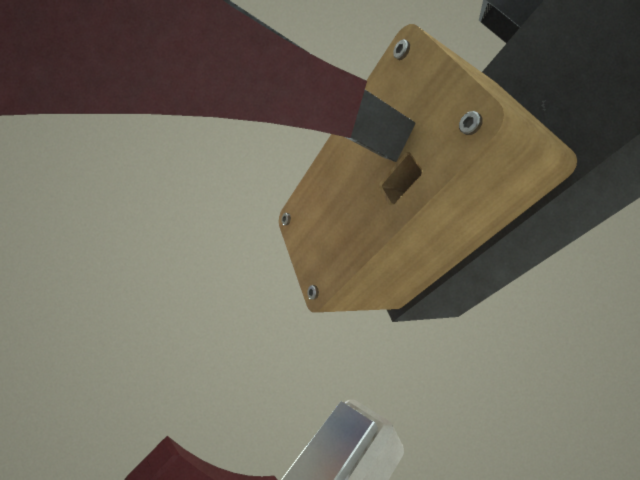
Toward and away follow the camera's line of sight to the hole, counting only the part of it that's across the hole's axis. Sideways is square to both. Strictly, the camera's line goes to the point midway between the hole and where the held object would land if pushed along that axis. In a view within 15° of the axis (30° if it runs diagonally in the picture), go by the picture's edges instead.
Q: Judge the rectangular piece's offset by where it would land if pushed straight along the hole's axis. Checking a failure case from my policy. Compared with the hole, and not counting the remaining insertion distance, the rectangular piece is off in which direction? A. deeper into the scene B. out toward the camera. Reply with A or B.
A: A

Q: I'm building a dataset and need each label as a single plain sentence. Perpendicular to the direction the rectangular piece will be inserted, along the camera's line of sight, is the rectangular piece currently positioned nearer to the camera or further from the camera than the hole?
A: It is positioned further from the camera.

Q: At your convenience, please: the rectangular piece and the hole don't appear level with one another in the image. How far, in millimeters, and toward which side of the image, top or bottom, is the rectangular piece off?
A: Toward the top, 7.9 mm

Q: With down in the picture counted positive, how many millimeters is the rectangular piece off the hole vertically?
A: -7.9 mm

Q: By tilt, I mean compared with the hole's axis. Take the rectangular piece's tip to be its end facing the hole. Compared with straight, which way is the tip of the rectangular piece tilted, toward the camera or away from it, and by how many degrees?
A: Toward the camera, 5°

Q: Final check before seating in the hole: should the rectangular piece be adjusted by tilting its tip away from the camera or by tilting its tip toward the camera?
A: It should be adjusted by tilting its tip 5° away from the camera.

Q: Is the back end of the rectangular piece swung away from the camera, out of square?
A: Yes

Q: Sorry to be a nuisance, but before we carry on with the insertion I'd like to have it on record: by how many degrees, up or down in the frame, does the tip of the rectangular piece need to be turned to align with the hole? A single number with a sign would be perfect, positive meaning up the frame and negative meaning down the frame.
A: +7°

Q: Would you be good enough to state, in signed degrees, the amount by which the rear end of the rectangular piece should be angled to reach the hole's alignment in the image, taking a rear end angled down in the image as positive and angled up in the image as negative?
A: +7°

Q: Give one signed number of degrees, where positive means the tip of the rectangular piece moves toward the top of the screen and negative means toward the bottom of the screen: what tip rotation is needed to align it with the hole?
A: 7

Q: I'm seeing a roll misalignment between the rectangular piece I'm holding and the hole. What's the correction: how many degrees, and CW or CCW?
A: 26° CW
